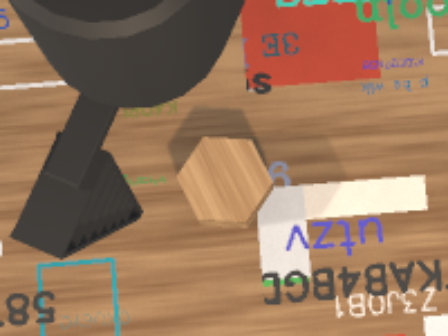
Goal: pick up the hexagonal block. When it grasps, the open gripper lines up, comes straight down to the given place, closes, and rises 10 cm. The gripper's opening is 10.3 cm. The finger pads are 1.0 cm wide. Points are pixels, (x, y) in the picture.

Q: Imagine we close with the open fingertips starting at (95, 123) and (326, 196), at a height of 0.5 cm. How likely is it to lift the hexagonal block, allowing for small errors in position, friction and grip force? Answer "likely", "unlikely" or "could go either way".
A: could go either way
